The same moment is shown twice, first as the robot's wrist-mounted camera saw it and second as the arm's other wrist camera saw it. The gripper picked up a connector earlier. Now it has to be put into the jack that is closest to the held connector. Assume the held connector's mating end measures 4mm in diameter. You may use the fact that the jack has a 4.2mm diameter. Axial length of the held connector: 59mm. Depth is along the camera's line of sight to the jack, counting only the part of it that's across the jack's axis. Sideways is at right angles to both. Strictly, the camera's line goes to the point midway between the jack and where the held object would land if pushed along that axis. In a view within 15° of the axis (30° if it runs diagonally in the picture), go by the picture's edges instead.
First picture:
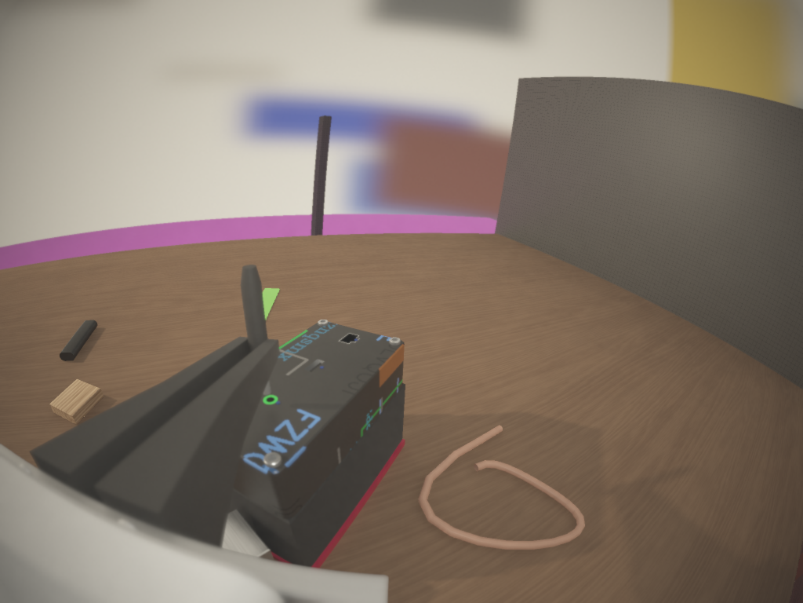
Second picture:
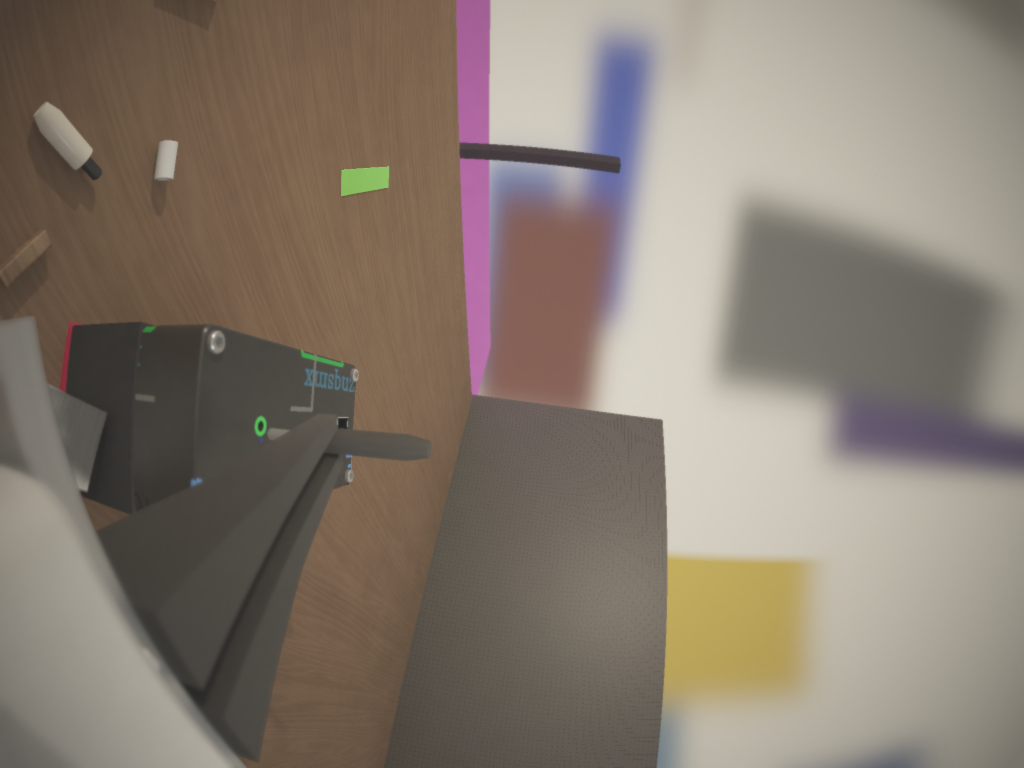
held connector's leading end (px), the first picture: (267, 393)
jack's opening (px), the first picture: (270, 399)
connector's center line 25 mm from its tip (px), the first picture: (258, 345)
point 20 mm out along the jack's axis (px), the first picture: (264, 363)
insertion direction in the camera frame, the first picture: [-0.04, 0.93, 0.37]
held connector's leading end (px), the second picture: (269, 433)
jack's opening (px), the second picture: (260, 426)
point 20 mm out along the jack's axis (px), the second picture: (306, 431)
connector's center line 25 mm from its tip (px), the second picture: (330, 440)
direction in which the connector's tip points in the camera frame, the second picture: [-1.00, -0.05, 0.07]
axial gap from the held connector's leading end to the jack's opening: 6.5 mm
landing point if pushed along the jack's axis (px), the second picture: (255, 432)
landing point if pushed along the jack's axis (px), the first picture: (269, 404)
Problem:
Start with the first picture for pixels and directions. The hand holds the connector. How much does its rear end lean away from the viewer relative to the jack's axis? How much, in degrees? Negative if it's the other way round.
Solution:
0
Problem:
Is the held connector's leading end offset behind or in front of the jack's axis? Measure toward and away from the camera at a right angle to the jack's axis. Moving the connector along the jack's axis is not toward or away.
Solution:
in front
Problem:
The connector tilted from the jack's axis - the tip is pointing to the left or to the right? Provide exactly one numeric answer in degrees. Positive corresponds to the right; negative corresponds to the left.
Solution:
0
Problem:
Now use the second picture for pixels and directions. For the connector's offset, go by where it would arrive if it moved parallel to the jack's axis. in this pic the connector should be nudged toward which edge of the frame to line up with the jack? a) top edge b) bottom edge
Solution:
a
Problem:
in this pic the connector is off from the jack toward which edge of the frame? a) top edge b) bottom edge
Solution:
b
